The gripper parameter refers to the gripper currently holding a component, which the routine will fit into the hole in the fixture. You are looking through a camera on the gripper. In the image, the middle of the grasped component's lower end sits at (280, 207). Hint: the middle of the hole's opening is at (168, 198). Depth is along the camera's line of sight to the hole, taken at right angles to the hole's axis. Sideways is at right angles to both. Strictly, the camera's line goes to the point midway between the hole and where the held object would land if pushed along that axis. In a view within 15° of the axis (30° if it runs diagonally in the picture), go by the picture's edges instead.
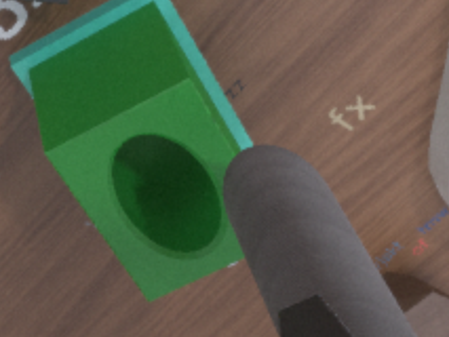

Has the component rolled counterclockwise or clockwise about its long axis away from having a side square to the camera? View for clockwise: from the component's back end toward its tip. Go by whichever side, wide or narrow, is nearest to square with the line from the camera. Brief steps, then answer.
Across its tip, its midline runs from (241, 225) to (320, 187)
Square to the camera, that would run from (240, 224) to (320, 189)
So it's rolled about 3° counterclockwise
=> Counterclockwise

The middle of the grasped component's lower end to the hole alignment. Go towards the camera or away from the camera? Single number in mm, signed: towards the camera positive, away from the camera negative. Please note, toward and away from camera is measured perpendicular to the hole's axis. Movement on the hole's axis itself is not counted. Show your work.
Tip at (280, 207), hole at (168, 198)
Gap along the axis ≈ 15.7 mm
Pushed straight in, it lands at (253, 154)
Its miss has a component of 10.6 px towards the camera
Scale that way ≈ 4.48 px/mm
Offset = 10.6 / 4.48 = 2.4 mm
=> -2.4

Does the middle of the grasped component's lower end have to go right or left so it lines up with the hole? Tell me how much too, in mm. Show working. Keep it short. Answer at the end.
Tip at (280, 207), hole at (168, 198)
Gap along the axis ≈ 15.7 mm
Pushed straight in, it lands at (253, 154)
Its miss has a component of 95.8 px right
Scale that way ≈ 5.73 px/mm
Offset = 95.8 / 5.73 = 16.7 mm
=> Left, 16.7 mm
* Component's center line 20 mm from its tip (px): (320, 287)
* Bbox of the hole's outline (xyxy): [112, 138, 222, 255]
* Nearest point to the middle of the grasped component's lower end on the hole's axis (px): (187, 253)
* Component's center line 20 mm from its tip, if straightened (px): (320, 287)
